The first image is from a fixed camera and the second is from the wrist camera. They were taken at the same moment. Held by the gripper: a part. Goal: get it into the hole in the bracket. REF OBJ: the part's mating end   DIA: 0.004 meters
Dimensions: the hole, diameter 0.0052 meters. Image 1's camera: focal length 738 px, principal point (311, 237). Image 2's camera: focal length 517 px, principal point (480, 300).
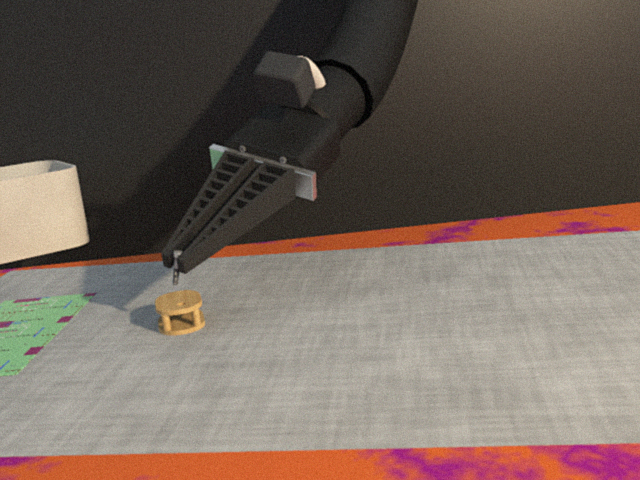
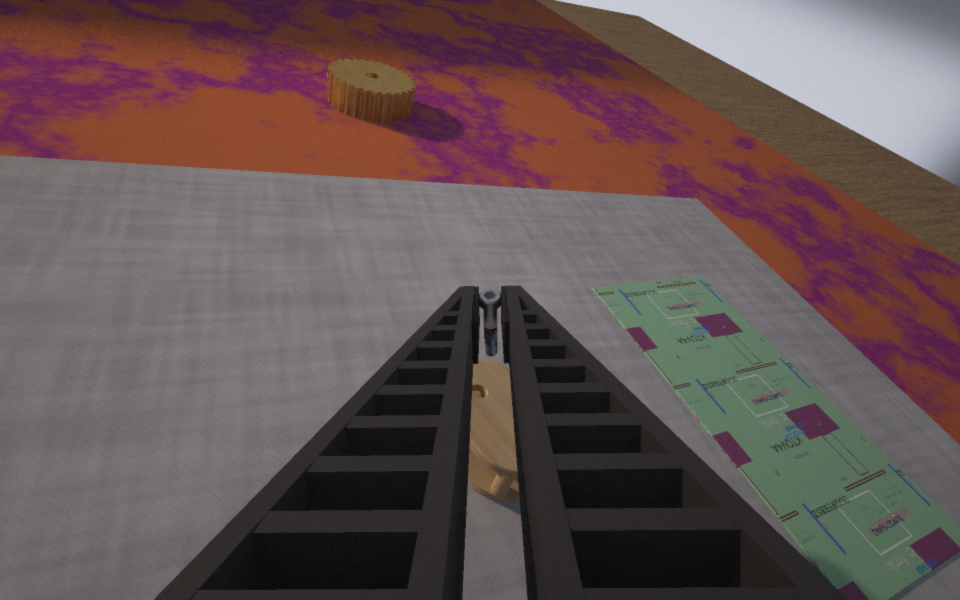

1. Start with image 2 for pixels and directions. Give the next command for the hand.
Swing the part's top 15° right and 5° to the far side, pivoting on its tip. Move the part 1.0 mm right and 3.1 mm to the near side. Then guide it straight in.
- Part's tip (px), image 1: (175, 284)
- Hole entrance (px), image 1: (181, 303)
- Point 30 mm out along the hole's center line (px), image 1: (174, 259)
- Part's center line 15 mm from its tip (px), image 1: (177, 262)
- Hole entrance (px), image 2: (479, 391)
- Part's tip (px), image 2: (490, 352)
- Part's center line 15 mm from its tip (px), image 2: (490, 315)
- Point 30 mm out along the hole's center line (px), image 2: (505, 323)
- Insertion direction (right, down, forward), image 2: [-0.24, 0.73, 0.63]
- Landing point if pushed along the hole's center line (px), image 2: (478, 383)
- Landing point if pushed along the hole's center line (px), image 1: (178, 305)

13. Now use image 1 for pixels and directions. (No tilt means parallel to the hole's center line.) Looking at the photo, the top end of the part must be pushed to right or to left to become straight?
left

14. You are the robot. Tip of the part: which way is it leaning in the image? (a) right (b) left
b

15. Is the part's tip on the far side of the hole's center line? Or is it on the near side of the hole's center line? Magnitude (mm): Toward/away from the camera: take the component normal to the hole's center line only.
Near side, 2.6 mm

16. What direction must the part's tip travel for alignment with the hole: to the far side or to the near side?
Far side
